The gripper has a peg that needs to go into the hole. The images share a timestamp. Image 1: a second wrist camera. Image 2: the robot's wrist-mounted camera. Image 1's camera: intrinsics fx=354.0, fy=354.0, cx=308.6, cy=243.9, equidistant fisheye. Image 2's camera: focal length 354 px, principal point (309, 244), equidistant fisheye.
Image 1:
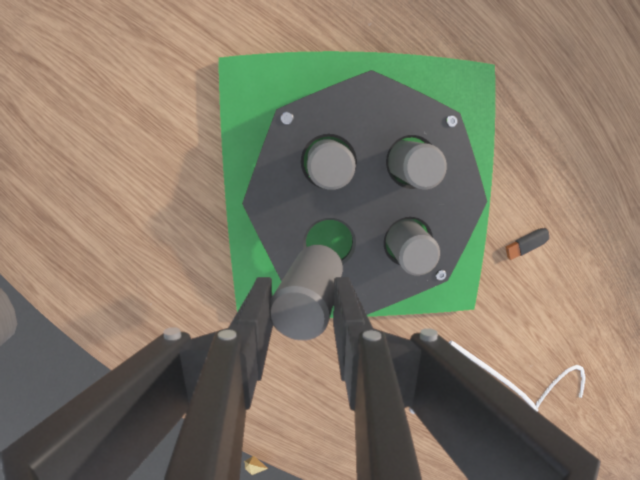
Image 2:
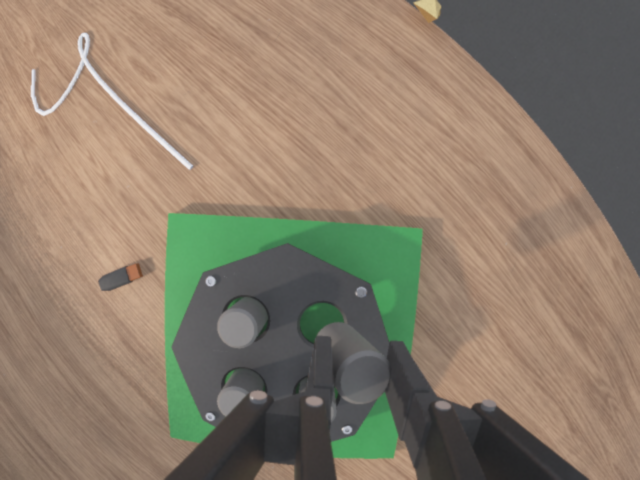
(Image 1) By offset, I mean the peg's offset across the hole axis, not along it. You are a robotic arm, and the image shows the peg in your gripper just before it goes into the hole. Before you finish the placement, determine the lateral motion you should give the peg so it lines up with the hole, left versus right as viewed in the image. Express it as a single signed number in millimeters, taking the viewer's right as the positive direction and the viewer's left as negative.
+6.9 mm

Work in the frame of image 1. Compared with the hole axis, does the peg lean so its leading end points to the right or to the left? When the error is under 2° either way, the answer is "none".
Right

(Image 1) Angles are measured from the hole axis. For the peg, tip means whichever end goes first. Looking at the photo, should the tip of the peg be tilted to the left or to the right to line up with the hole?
To the left.

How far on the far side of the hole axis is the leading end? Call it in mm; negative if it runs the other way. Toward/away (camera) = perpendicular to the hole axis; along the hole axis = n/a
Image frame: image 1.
-1.0
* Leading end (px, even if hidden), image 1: (319, 266)
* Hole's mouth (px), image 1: (329, 243)
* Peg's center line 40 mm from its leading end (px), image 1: (302, 305)
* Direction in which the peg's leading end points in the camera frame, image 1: [0.19, -0.32, 0.93]
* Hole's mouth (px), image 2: (322, 325)
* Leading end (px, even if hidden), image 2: (336, 343)
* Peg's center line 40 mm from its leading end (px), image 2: (359, 371)
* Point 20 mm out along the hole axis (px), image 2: (322, 334)
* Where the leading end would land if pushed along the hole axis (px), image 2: (333, 326)
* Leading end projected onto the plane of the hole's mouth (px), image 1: (317, 243)

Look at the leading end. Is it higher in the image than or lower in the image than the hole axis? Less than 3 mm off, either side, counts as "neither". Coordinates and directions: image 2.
neither

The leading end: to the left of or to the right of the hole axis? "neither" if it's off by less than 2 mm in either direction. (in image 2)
Right

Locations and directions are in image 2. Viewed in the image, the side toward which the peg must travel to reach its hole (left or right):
Left
